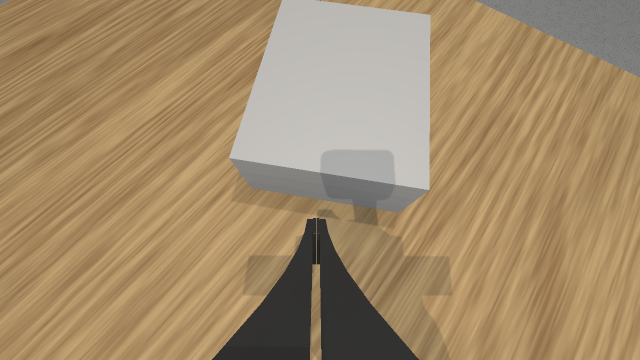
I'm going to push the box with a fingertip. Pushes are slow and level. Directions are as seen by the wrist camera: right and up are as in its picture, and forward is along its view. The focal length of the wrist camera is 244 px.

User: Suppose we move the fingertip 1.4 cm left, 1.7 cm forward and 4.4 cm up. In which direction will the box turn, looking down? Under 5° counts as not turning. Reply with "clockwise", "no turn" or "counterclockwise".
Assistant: clockwise

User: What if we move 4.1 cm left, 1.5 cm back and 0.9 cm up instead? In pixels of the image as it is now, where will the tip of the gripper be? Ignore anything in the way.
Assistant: (233, 219)

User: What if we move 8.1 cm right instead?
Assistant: (461, 231)

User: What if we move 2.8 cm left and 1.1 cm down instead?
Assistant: (265, 252)

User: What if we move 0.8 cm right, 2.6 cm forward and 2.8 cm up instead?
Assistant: (328, 181)

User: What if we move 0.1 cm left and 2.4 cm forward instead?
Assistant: (315, 224)
